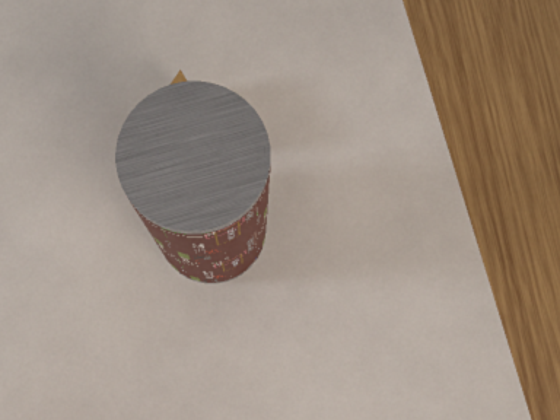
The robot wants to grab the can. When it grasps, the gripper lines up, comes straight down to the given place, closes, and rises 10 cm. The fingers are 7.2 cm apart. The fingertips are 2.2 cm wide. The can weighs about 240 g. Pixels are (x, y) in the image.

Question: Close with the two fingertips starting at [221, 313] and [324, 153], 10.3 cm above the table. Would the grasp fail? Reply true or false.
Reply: true
